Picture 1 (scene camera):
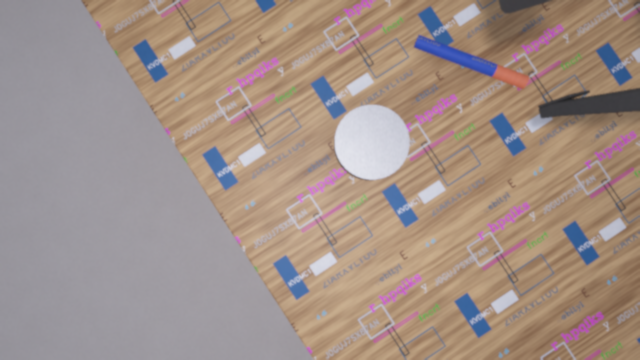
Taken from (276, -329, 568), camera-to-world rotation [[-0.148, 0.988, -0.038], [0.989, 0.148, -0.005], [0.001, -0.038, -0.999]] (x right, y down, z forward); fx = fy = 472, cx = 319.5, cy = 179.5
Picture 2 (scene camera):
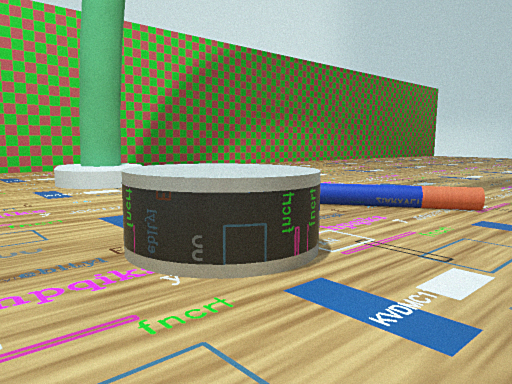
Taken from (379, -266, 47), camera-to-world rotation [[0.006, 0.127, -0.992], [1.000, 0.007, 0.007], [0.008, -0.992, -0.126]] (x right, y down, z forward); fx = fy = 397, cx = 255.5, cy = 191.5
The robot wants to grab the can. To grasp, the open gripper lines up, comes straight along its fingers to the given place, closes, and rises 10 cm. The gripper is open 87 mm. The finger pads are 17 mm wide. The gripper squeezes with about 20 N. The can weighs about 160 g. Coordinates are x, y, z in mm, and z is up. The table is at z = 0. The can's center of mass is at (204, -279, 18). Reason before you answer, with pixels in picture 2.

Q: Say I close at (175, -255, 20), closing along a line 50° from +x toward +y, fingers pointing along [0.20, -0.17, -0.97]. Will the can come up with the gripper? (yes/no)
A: Open fingertips: (214, 187) and (350, 202)
Their height above the table: 20 mm
Way in: clear.
The fingers overlap it by 15 mm from their tips.
They meet a corner or a slope.
That's too steep for friction to hold.
Answer: no
